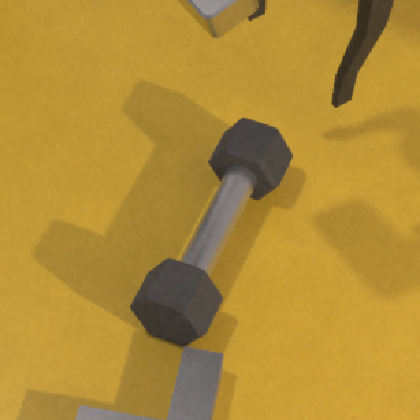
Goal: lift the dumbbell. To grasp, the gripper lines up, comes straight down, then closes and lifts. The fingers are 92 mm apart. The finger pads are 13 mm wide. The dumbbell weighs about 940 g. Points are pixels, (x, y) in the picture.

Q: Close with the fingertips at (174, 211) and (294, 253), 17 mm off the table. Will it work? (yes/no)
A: yes
